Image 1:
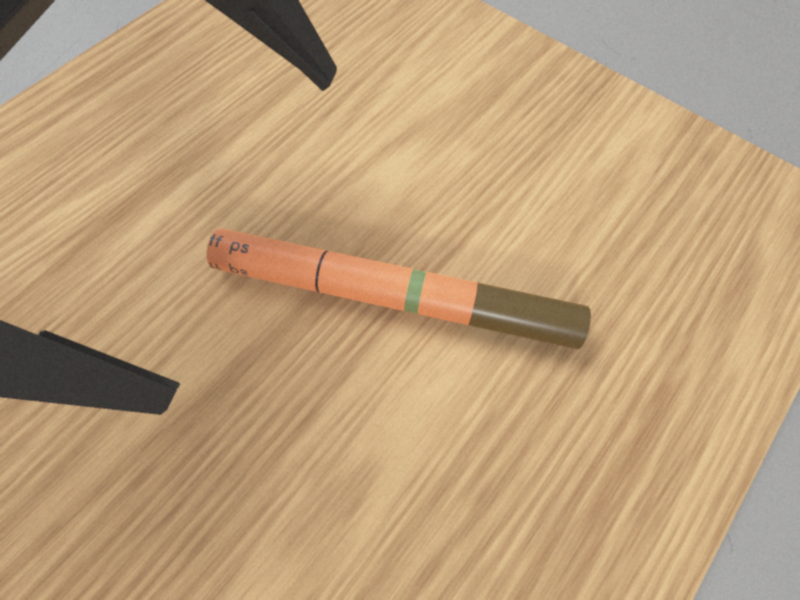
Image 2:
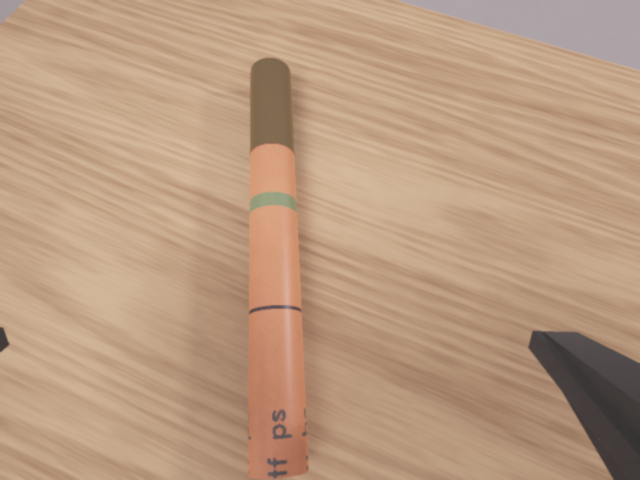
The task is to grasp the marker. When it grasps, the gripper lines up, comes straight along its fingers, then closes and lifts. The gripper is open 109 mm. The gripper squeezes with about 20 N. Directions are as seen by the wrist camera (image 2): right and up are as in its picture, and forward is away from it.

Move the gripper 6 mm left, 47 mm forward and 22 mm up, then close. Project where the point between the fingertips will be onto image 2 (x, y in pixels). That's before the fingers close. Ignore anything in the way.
[270, 236]

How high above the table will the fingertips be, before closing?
10 mm

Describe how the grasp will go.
It's held firmly, and lifts cleanly.
